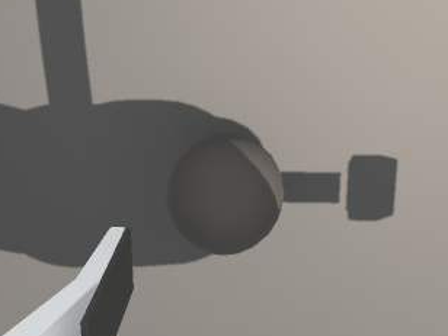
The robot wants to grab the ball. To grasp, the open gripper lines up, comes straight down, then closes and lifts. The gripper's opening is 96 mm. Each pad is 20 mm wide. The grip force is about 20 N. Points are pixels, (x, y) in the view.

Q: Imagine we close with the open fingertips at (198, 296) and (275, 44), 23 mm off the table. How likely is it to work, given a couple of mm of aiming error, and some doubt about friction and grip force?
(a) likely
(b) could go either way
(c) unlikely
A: a
